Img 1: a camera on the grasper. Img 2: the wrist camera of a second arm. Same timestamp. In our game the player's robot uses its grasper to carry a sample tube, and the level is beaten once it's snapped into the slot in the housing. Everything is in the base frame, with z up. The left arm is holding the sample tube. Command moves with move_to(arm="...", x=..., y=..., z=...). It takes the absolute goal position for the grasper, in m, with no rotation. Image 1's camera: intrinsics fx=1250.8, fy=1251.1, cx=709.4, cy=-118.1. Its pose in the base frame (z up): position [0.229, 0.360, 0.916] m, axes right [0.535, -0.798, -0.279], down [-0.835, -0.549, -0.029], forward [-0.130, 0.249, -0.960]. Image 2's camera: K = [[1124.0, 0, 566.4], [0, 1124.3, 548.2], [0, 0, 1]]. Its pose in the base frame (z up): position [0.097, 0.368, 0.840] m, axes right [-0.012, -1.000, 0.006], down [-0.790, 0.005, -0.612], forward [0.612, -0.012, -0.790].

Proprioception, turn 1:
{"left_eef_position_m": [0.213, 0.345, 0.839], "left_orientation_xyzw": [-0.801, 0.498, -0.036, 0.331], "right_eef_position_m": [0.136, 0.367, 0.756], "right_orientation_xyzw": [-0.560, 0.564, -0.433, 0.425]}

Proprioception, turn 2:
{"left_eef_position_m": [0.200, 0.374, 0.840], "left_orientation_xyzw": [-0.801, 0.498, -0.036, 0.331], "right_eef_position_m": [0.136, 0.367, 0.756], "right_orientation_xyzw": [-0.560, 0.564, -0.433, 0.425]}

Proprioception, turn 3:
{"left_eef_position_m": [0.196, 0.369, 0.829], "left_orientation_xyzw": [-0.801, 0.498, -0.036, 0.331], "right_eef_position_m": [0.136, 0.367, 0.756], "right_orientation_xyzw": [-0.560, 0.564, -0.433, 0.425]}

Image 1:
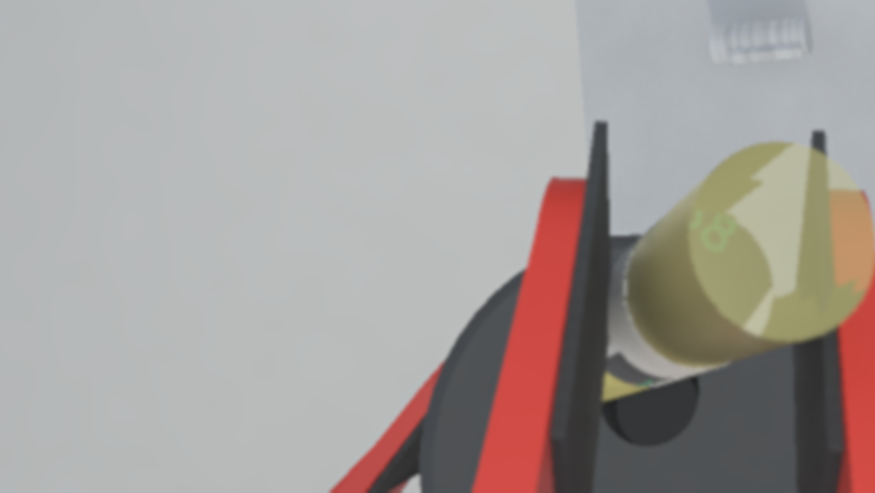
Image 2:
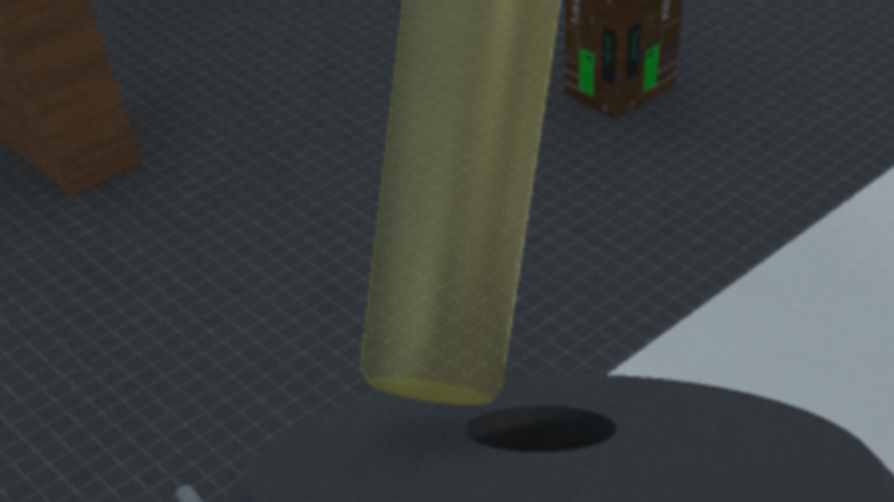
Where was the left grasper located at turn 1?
[0.213, 0.345, 0.839]
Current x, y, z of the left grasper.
[0.196, 0.369, 0.829]
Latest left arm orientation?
[-0.801, 0.498, -0.036, 0.331]
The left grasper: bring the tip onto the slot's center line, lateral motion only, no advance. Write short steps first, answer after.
Now at [0.196, 0.369, 0.829]
Move by [0.002, -0.008, -0.001]
x: 0.196 + 0.002 = 0.198
y: 0.369 - 0.008 = 0.361
z: 0.829 - 0.001 = 0.828
Answer: move_to(arm="left", x=0.198, y=0.361, z=0.828)
